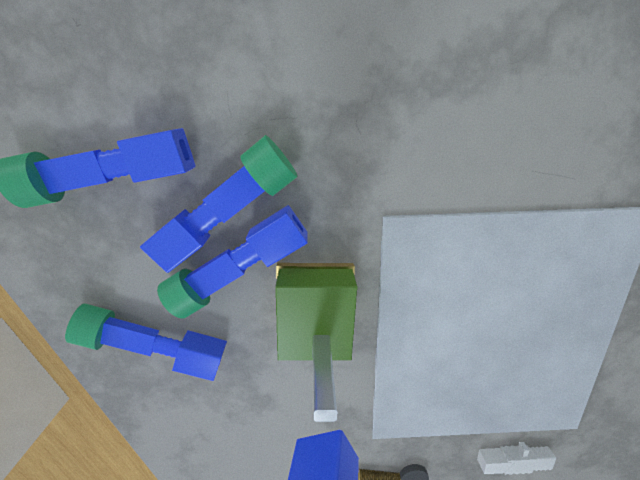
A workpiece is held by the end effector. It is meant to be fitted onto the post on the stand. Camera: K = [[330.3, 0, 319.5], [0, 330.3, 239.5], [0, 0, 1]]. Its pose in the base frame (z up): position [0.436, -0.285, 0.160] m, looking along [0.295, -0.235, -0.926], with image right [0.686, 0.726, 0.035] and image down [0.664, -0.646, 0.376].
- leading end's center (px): (327, 448)
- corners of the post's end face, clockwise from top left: (314, 410), (337, 409), (336, 421), (313, 421)
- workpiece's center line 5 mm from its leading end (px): (325, 462)
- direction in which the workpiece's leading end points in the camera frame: [0.15, -0.37, 0.92]
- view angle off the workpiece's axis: 54.2 deg
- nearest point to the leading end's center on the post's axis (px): (327, 448)
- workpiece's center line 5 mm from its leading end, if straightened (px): (328, 463)
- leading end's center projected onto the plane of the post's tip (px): (325, 415)

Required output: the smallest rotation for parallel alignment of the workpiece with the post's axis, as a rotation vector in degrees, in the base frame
[-7, 7, 0]

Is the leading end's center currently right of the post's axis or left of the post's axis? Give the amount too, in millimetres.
0.0 mm

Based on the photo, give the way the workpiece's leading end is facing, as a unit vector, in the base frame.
[0.13, 0.13, -0.98]

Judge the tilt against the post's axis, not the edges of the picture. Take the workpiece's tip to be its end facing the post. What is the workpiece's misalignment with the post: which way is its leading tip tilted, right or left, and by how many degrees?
Right, 10.3 degrees

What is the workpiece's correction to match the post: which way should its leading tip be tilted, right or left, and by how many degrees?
Left, 10.3 degrees

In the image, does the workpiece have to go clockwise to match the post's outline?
Yes.

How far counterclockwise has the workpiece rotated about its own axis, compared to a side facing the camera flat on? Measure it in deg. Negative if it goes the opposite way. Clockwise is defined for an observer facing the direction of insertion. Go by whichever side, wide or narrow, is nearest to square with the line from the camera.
30.8
